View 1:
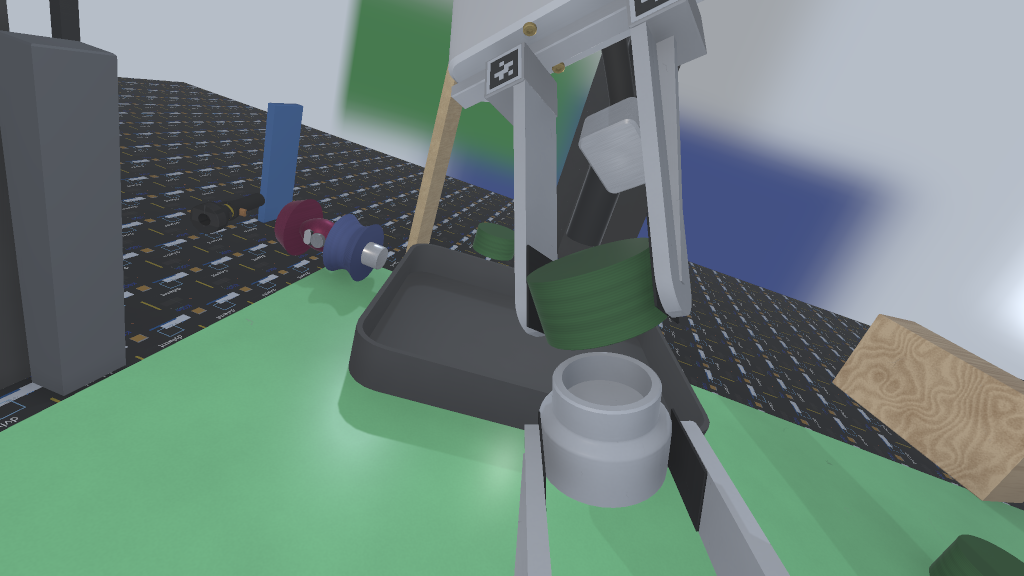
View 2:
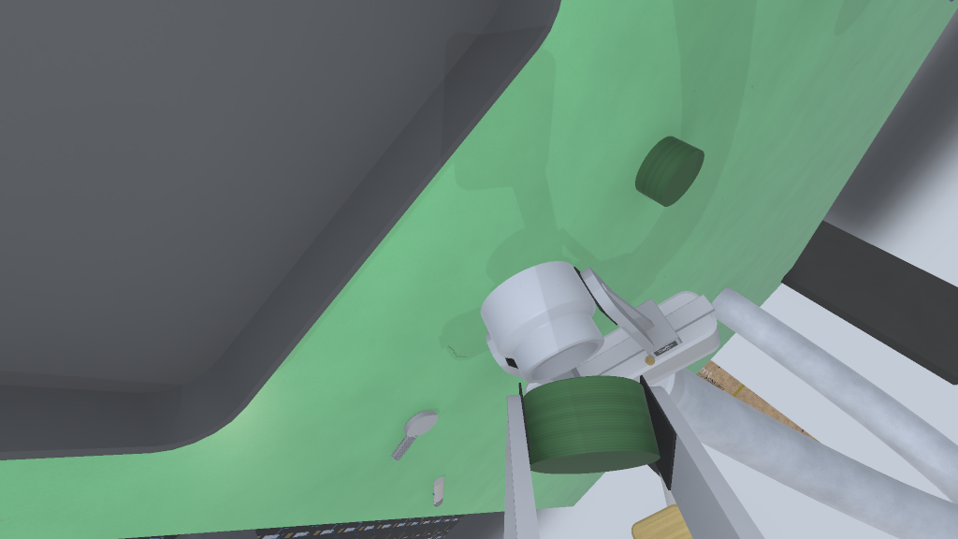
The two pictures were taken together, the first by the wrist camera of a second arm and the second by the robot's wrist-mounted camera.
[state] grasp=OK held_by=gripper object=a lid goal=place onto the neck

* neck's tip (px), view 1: (606, 378)
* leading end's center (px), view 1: (607, 322)
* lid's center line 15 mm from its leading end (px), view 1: (592, 273)
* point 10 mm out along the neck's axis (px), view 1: (607, 347)
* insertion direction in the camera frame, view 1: [0.03, 0.92, 0.39]
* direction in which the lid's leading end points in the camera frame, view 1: [0.32, 0.93, 0.19]
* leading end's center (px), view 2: (581, 395)
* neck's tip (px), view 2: (565, 361)
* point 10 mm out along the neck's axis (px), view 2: (580, 389)
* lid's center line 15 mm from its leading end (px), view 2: (590, 447)
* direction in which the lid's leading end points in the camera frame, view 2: [-0.04, -0.84, 0.54]
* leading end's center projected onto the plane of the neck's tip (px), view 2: (560, 357)
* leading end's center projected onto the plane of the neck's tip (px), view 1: (605, 362)

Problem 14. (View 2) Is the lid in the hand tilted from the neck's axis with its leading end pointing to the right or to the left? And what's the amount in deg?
right, 19 deg

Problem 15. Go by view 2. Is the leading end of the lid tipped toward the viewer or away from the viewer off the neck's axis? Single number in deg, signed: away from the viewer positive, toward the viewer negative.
+8

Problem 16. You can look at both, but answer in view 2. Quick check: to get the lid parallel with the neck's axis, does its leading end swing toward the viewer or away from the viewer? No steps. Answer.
toward

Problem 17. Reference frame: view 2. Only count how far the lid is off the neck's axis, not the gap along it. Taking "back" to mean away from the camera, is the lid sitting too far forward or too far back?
too far forward
